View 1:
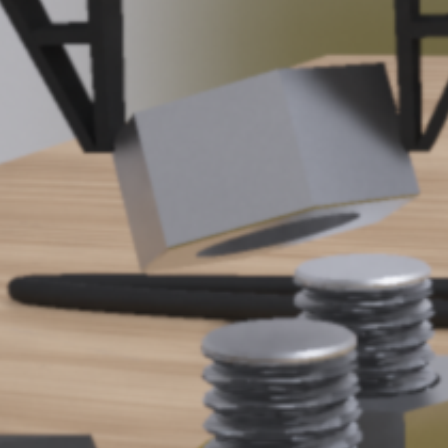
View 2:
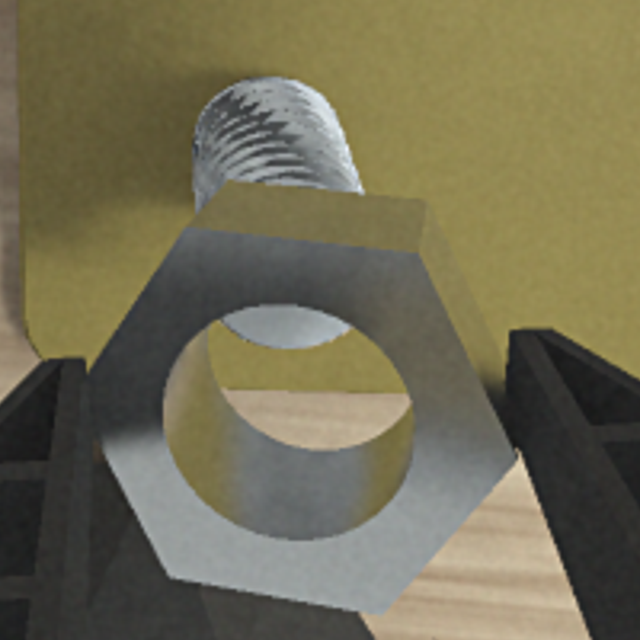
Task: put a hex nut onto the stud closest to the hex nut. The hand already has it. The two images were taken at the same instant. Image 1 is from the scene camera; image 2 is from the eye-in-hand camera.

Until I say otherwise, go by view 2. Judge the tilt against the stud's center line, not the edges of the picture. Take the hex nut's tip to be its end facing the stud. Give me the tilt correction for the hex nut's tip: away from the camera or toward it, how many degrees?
Toward the camera, 17°
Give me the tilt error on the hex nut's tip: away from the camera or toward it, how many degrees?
Away from the camera, 17°
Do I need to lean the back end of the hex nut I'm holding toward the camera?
No.
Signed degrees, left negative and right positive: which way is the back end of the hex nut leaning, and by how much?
-12°
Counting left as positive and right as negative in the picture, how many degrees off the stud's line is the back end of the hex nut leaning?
12°
